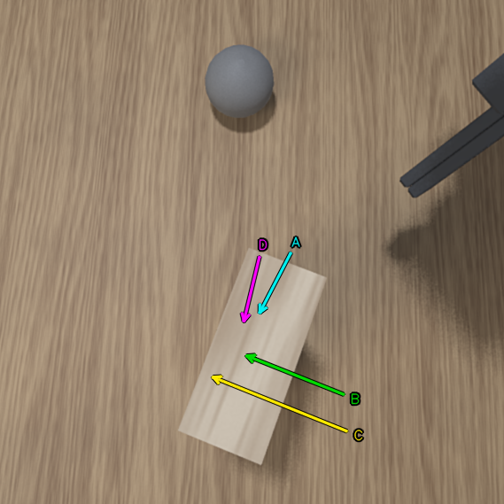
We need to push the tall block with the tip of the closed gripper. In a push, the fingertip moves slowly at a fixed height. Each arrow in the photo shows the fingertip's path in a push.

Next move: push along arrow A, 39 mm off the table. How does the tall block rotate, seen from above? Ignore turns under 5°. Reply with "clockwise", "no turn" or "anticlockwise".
no turn
